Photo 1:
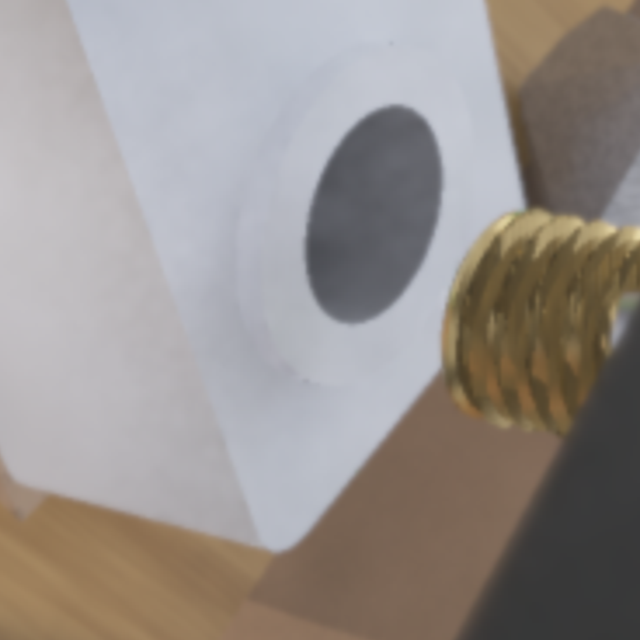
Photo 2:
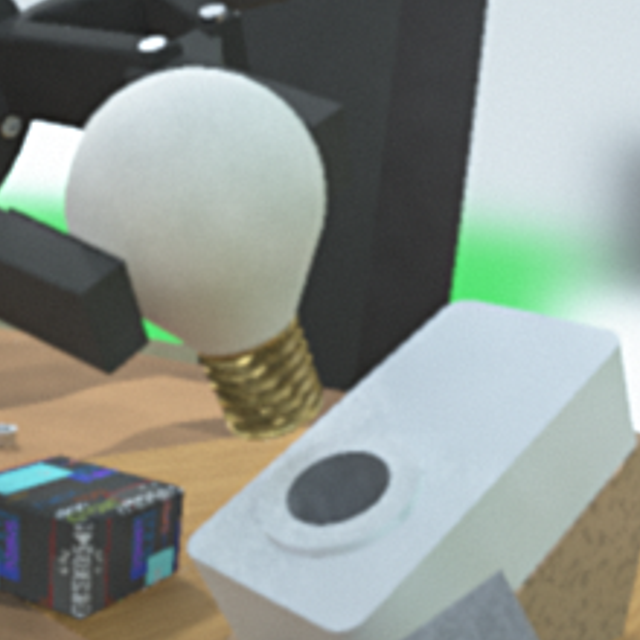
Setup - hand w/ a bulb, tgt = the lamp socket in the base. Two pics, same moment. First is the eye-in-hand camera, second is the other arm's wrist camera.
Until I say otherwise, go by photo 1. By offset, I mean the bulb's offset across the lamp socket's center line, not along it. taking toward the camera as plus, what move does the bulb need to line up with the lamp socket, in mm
-3.9 mm
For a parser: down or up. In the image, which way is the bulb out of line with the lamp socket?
down
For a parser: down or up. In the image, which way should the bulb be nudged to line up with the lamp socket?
up
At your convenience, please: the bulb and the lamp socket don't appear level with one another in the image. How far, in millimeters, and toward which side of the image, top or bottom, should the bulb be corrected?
Toward the top, 5.7 mm
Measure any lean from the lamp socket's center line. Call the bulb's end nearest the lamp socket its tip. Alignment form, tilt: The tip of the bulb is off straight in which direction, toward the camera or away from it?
The tip is off straight by 2° away from the camera.
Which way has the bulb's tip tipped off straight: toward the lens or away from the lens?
Away from the lens, by 2°.
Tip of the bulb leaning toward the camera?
No
